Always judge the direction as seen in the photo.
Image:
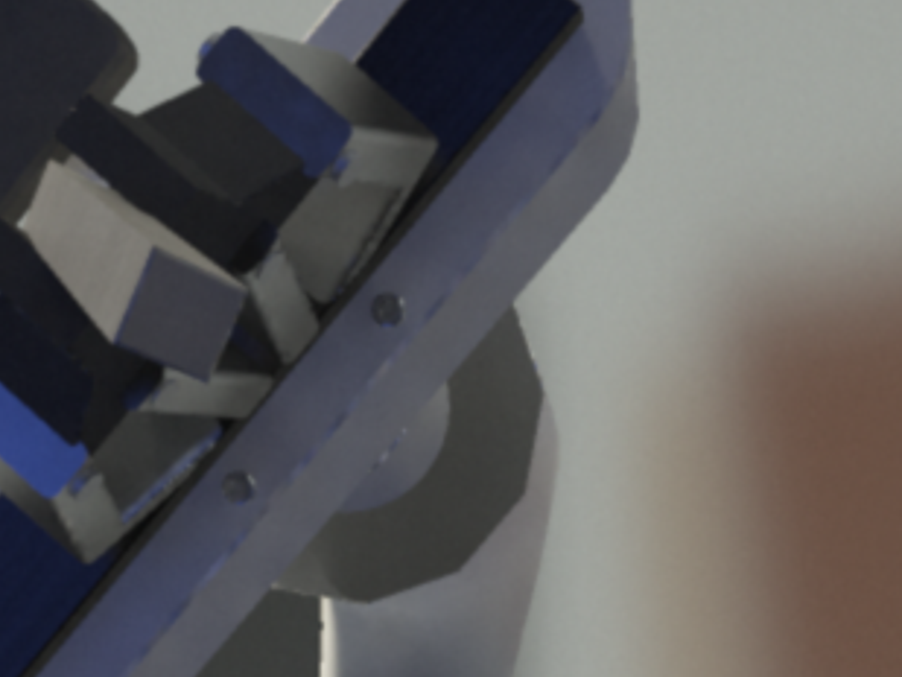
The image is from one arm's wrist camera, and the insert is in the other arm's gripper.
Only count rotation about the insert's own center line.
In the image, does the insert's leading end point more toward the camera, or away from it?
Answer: Toward
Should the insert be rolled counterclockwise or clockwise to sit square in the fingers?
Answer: Clockwise
